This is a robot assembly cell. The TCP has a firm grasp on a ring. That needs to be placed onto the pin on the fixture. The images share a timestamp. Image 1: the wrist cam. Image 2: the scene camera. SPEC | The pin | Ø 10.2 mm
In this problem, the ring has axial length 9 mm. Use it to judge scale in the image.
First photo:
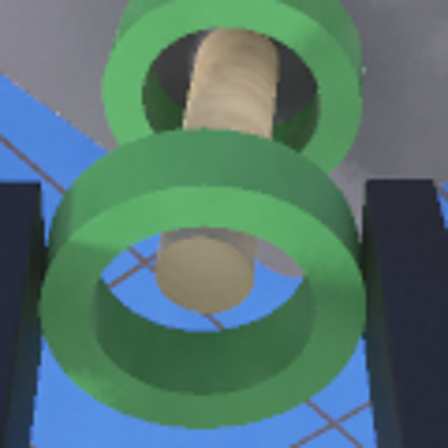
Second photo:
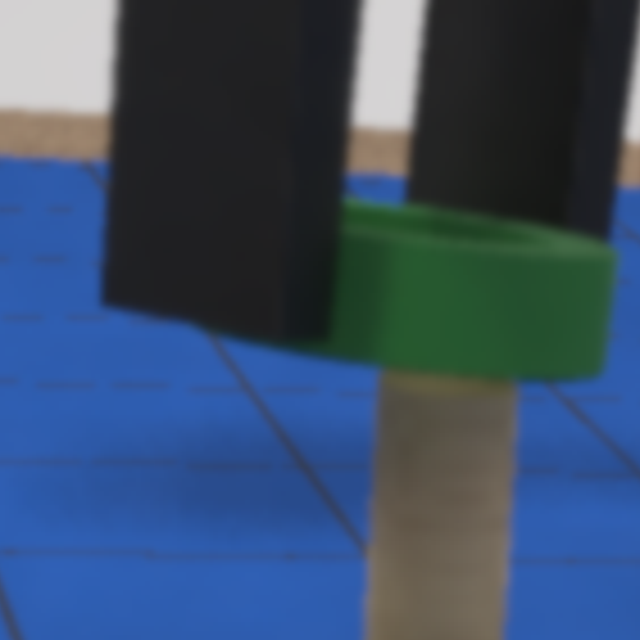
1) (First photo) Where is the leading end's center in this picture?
[203, 251]
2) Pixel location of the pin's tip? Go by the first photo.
[204, 276]
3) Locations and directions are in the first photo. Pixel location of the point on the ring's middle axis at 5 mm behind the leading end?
[203, 285]
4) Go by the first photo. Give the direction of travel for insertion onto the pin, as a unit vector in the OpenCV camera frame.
[0.09, -0.51, 0.86]
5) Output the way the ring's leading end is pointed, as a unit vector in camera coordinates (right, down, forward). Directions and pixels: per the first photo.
[-0.02, -0.51, 0.86]
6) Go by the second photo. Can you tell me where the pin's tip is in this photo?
[448, 381]
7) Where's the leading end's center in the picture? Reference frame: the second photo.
[393, 345]
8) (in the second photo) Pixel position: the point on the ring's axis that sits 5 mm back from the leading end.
[400, 276]
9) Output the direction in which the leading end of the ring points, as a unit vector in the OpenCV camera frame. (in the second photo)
[-0.14, 0.95, 0.29]
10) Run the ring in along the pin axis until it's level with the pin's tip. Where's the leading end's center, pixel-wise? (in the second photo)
[391, 369]
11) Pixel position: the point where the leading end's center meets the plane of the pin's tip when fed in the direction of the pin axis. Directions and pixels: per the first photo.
[205, 239]
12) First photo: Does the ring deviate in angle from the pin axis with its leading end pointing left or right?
left
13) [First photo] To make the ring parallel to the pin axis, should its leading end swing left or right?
right
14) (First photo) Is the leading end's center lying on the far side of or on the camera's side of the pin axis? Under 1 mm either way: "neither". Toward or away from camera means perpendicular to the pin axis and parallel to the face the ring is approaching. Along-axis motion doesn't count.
camera's side
